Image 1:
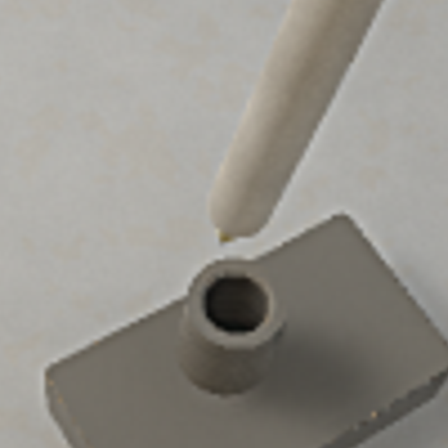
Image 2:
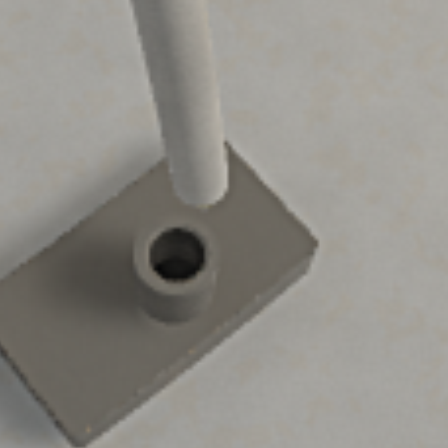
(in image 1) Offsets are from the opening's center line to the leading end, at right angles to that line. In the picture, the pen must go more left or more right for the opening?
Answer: More right

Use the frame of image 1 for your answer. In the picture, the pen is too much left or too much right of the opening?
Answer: Too much left

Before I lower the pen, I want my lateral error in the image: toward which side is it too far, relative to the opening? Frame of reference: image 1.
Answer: The left.

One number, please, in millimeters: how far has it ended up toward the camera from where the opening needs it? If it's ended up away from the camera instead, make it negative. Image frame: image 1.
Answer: +1.7 mm

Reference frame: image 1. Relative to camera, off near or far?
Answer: Near

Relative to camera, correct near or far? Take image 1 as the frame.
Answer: Far

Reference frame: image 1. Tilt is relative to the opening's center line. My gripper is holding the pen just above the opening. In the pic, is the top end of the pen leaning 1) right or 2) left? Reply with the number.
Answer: 1

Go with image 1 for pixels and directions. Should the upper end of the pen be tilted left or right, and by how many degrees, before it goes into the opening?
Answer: Left, 6 degrees
